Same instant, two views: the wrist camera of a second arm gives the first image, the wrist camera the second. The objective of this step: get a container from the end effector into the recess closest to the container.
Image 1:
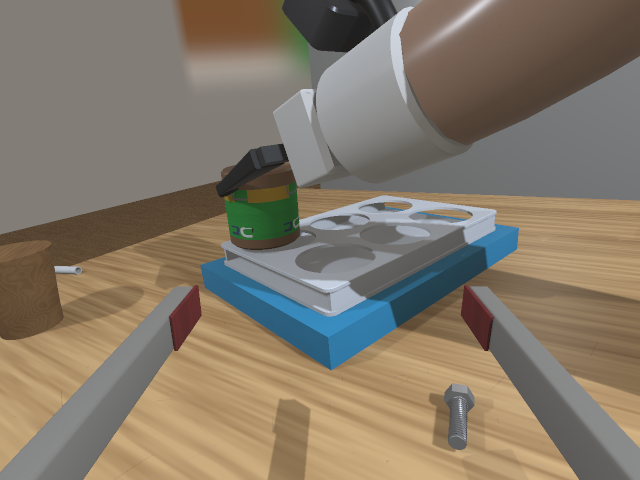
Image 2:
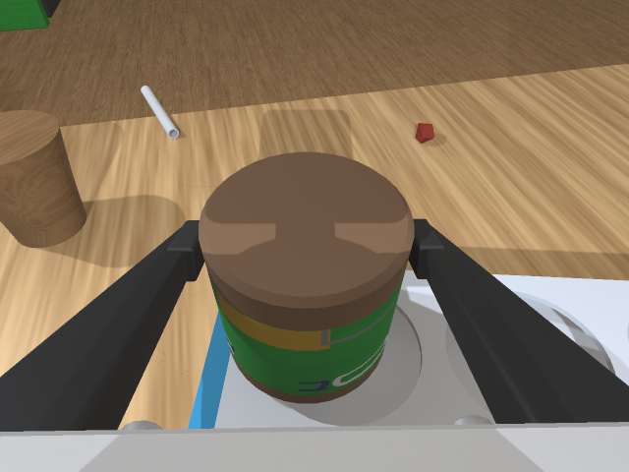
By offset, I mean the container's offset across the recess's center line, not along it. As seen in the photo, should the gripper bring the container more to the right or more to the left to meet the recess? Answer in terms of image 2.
It should bring it more to the right.

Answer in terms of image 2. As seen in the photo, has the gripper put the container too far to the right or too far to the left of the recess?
It has put it too far to the left.

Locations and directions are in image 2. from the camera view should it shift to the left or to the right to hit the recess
to the right

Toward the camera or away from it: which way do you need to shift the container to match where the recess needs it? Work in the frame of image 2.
Toward

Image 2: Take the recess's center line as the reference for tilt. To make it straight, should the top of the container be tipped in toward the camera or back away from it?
It should be tipped 2.5 degrees back away from the camera.
